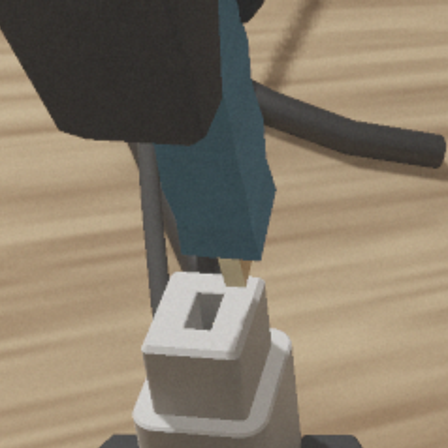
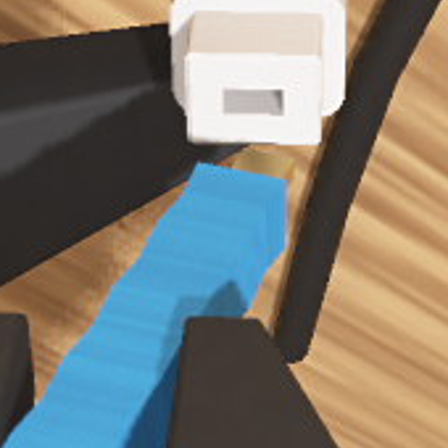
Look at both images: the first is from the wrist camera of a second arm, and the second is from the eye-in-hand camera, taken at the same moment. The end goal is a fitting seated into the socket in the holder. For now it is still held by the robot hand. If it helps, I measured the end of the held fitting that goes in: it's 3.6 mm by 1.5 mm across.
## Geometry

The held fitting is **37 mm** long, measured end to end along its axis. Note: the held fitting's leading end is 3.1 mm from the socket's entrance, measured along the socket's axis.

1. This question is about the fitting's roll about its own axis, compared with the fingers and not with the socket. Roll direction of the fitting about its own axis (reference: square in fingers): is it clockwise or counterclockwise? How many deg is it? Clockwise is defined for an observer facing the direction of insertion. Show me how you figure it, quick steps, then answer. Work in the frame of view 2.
Across its tip, its midline runs from (245, 157) to (295, 167)
Square in the fingers, that would run from (245, 157) to (295, 167)
So it's rolled about 0°
Answer: 0°
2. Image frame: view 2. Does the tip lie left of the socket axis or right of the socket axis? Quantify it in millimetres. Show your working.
Tip at (270, 162), socket at (252, 103)
Gap along the axis ≈ 3.1 mm
Pushed straight in, it lands at (272, 137)
Its miss has a component of 22.7 px right
Scale that way ≈ 14.71 px/mm
Offset = 22.7 / 14.71 = 1.5 mm
Answer: right, 1.5 mm
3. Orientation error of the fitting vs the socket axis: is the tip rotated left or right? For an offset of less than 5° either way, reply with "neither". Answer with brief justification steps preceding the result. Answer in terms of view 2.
Tip at (270, 162)
20 mm back along its center line: (156, 339)
If it were straight, that would be at (253, 345)
The difference has a component of 97.8 px left
At about 16.76 px/mm, that's 97.8 / 16.76 = 5.8 mm
Its tail end leans asin(5.8 / 20) = 17° that way, so its tip points right
Answer: right
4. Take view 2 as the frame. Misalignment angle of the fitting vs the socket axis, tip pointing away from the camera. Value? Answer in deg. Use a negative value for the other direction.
-3
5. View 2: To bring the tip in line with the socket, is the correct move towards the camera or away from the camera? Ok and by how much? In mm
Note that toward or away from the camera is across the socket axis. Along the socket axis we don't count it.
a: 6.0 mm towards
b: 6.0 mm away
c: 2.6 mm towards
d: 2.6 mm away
c
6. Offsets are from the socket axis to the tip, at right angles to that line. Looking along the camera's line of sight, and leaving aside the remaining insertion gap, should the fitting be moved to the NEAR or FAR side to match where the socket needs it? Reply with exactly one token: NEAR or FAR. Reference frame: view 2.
NEAR
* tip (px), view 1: (240, 267)
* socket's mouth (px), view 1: (204, 310)
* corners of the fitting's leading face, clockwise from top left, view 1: (235, 245), (255, 247), (246, 289), (225, 287)
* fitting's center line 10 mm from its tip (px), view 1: (218, 176)
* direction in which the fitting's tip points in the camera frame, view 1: [0.04, 0.47, 0.88]
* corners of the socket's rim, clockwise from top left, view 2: (222, 89), (283, 90), (283, 116), (223, 115)
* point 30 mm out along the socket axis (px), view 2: (222, 382)
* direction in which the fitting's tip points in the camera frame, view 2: [0.33, -0.61, 0.72]
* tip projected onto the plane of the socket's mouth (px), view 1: (244, 301)
